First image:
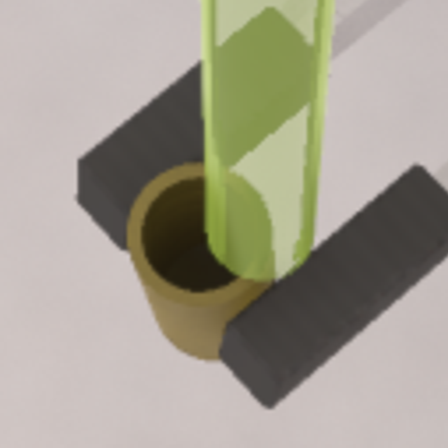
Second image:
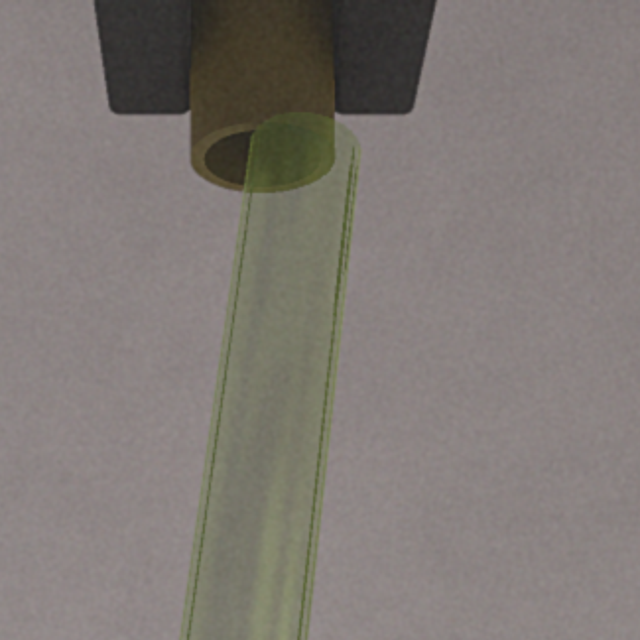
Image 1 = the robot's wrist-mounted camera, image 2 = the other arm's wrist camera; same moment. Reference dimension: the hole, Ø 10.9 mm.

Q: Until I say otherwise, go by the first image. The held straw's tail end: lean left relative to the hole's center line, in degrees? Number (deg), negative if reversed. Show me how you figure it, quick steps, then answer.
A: Leading end at (261, 230)
30 mm back along its center line: (265, 78)
If it were straight, that would be at (252, 149)
The difference has a component of 12.3 px right
At about 12.65 px/mm, that's 12.3 / 12.65 = 1.0 mm
Its tail end leans asin(1.0 / 30) = 2° that way, so its leading end points left
So: -2
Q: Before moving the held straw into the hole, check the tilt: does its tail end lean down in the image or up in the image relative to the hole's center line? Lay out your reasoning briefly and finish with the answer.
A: Leading end at (261, 230)
30 mm back along its center line: (265, 78)
If it were straight, that would be at (252, 149)
The difference has a component of 72.8 px up in the image
At about 12.34 px/mm, that's 72.8 / 12.34 = 5.9 mm
Its tail end leans asin(5.9 / 30) = 11° that way, so its leading end points down in the image
So: up
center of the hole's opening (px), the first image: (199, 234)
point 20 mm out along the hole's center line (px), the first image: (188, 184)
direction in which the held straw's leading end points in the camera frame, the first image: [-0.02, 0.31, 0.95]
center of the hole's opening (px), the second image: (262, 159)
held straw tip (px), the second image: (305, 149)
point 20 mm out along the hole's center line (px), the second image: (263, 365)
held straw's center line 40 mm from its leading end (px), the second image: (252, 570)
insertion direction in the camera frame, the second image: [0.00, -0.99, 0.16]
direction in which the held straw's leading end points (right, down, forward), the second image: [0.12, -0.94, 0.31]
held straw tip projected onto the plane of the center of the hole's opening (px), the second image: (305, 136)
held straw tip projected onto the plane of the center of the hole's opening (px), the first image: (261, 233)
